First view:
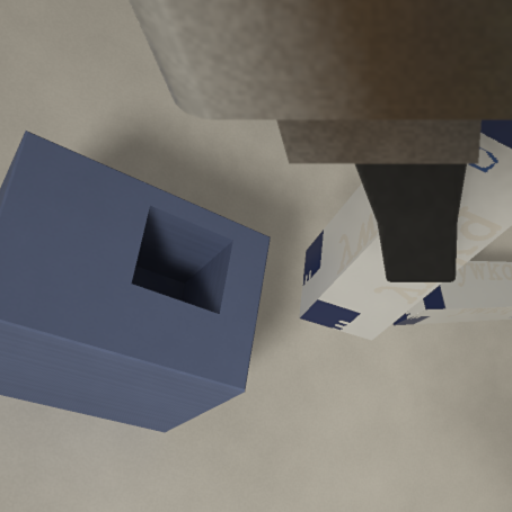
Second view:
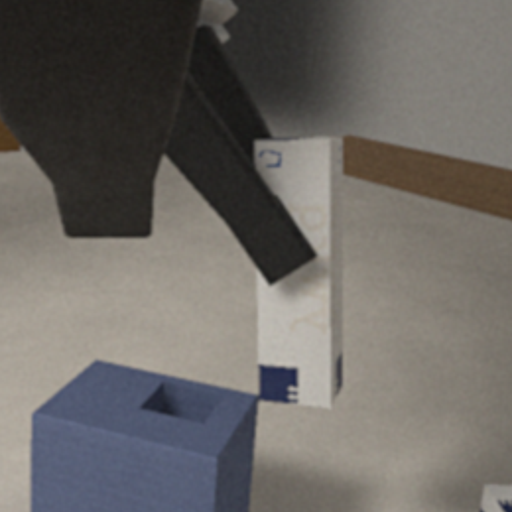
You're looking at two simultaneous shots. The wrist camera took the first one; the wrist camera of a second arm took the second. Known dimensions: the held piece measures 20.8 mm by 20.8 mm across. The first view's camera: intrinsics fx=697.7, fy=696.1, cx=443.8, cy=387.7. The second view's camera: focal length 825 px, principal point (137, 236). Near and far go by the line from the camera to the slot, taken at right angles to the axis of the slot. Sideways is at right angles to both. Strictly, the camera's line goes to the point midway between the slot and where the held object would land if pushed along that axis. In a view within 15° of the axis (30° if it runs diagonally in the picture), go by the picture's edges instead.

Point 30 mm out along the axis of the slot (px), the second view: (187, 313)
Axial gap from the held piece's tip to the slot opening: 11.4 mm
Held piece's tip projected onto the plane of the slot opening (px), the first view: (316, 309)
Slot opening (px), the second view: (182, 401)
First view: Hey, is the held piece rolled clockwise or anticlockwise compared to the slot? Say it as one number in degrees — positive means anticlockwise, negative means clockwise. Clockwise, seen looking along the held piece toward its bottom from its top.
0
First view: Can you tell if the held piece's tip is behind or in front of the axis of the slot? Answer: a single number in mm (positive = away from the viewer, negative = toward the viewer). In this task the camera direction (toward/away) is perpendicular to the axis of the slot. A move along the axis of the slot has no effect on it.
22.8
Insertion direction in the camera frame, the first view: [-0.65, 0.23, 0.72]
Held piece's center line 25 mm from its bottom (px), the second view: (301, 311)
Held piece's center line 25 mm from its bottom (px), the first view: (385, 249)
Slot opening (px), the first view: (185, 260)
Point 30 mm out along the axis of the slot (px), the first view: (238, 210)
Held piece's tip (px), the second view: (301, 393)
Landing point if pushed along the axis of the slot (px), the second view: (298, 427)
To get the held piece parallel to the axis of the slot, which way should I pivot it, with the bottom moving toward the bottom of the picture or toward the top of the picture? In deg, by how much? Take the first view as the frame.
Up, 9°
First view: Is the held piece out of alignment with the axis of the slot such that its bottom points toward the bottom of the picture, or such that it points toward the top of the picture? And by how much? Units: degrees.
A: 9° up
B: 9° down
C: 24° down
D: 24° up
B
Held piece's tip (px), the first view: (339, 295)
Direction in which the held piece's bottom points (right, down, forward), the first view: [-0.56, 0.34, 0.75]
